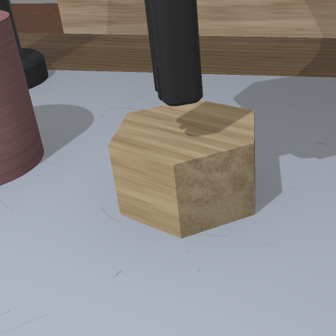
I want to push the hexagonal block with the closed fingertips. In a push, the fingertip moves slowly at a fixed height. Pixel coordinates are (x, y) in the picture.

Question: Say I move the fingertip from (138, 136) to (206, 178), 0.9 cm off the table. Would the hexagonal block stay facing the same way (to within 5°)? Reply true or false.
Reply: false
